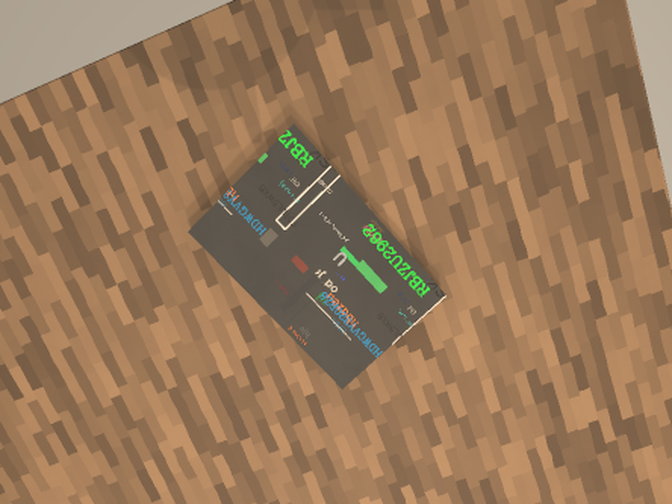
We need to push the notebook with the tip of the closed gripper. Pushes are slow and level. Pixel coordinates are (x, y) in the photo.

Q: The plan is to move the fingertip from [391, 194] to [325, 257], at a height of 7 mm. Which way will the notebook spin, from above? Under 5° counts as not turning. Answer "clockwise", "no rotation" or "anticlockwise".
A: no rotation
